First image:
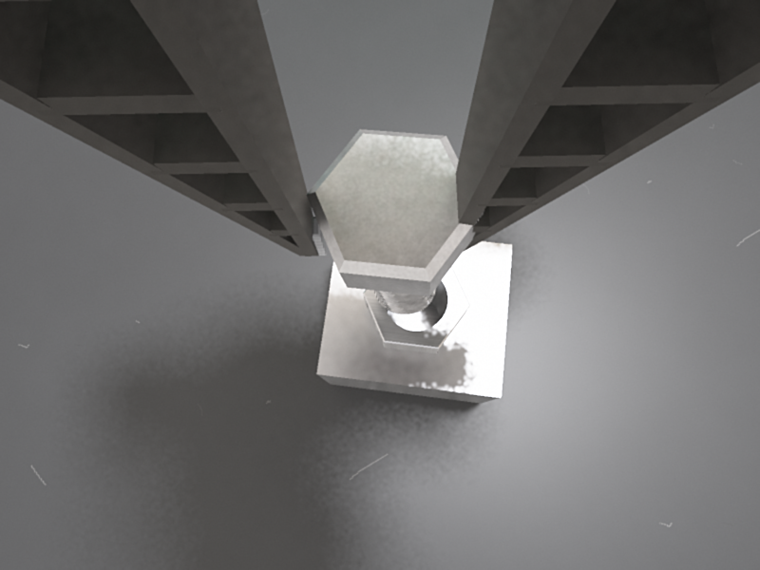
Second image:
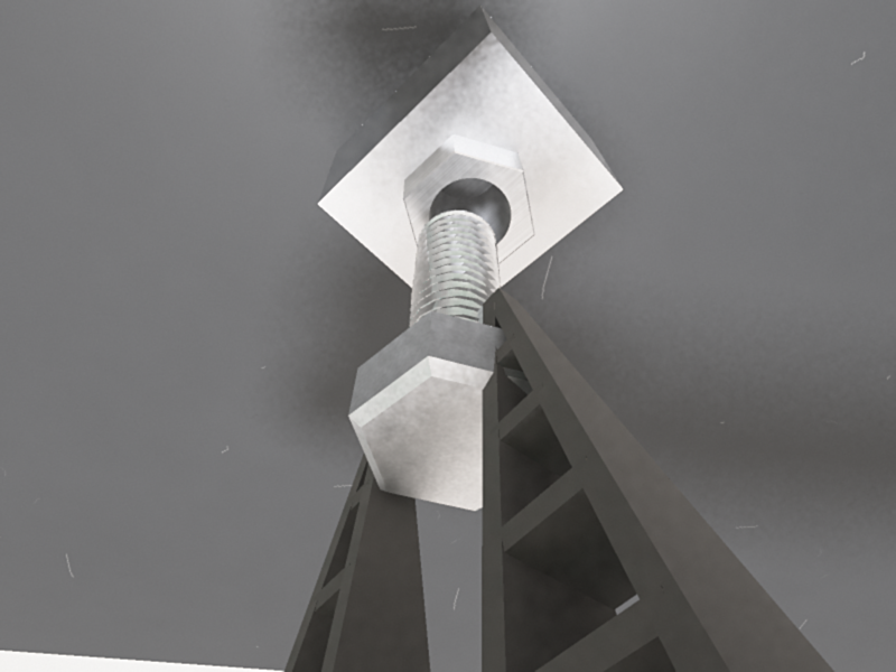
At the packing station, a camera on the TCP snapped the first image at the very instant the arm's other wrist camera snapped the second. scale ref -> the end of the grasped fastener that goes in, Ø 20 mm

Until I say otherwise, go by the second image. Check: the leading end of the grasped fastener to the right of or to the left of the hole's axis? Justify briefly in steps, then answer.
Tip at (457, 245), hole at (470, 217)
Gap along the axis ≈ 12.1 mm
Pushed straight in, it lands at (455, 224)
Its miss has a component of 14.9 px to the left
Scale that way ≈ 3.84 px/mm
Offset = 14.9 / 3.84 = 3.9 mm
So: left

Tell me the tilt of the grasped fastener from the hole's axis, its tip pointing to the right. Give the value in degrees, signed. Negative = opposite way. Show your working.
Tip at (457, 245)
50 mm back along its center line: (455, 372)
If it were straight, that would be at (465, 364)
The difference has a component of 10.8 px to the left
At about 5.38 px/mm, that's 10.8 / 5.38 = 2.0 mm
Its tail end leans asin(2.0 / 50) = 2° that way, so its tip points to the right
So: 2

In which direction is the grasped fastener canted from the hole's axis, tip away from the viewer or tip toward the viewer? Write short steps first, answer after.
Tip at (457, 245)
50 mm back along its center line: (455, 372)
If it were straight, that would be at (465, 364)
The difference has a component of 7.6 px away from the viewer
At about 4.33 px/mm, that's 7.6 / 4.33 = 1.8 mm
Its tail end leans asin(1.8 / 50) = 2° that way, so its tip points toward the viewer
So: toward

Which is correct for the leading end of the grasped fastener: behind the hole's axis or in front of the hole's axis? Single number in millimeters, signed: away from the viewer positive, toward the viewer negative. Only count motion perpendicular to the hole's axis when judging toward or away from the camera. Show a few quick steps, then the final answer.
The second image: tip at (457, 245), hole at (470, 217)
The first image: tip at (405, 285), hole at (416, 298)
Let g be the gap along the axis, d the offset away from the second image's camera, and s the offset to the right in the second image
s ≈ -3.9 mm
In the second image it looks 6.3 mm out along the axis: 0.41 g + 0.91 d + 0.02 s = 6.3
In the first image it looks 3.6 mm out along the axis: 0.22 g - 0.8 d - 0.56 s = 3.6
Solving: g = 12.1 mm, d = 1.6 mm
So: 1.6
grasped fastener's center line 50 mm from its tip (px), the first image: (397, 232)
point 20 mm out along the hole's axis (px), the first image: (418, 284)
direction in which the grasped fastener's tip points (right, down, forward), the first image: [0.08, 0.25, 0.97]
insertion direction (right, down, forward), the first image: [0.02, 0.25, 0.97]
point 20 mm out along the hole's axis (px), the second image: (474, 252)
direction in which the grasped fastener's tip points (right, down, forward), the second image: [0.02, -0.59, 0.81]
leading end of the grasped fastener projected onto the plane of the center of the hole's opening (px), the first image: (404, 294)

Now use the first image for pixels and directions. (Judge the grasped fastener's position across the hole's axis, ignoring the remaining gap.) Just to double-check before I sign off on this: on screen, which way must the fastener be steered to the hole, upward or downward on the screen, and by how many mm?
Downward, 1.6 mm

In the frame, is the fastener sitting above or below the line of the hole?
Above
